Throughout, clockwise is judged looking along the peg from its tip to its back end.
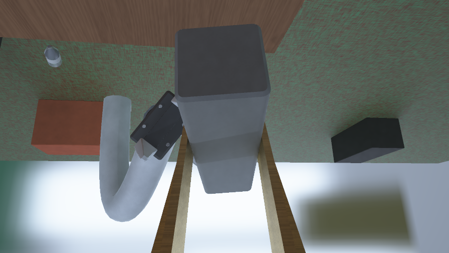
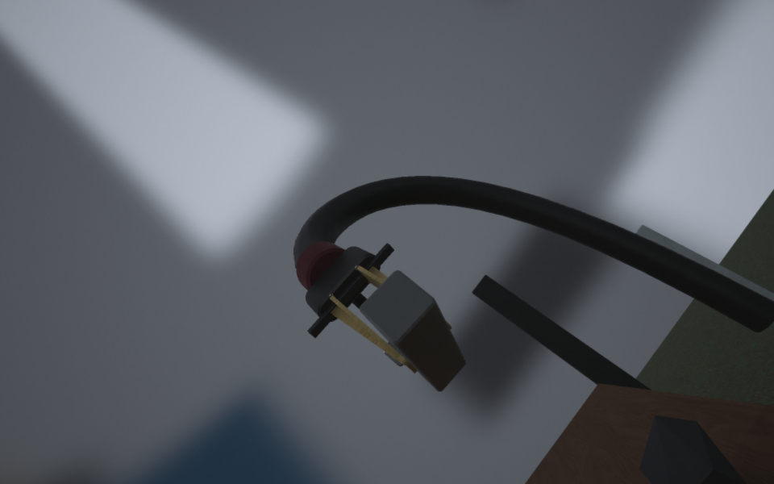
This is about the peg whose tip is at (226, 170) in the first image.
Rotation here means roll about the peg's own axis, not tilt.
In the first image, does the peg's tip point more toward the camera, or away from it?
Away

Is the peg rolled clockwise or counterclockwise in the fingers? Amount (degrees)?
3° clockwise
